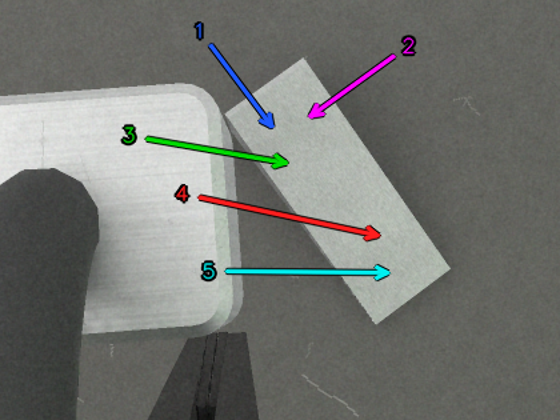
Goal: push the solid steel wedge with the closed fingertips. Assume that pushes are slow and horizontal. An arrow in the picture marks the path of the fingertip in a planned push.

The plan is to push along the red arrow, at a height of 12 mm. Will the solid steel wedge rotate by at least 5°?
Yes.

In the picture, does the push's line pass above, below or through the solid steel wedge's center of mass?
Below it

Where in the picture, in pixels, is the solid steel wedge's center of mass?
(320, 169)

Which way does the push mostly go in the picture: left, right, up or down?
right
